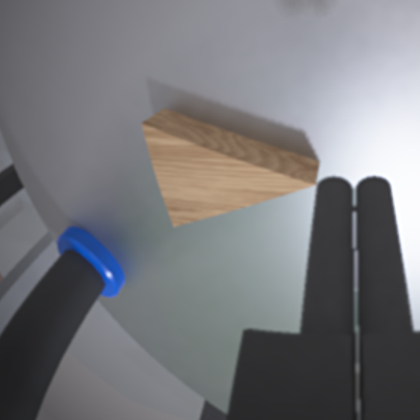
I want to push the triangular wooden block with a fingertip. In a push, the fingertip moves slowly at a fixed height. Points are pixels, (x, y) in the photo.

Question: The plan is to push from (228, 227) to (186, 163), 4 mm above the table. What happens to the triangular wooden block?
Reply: It slides, and turns clockwise by about 40° (seen from above).
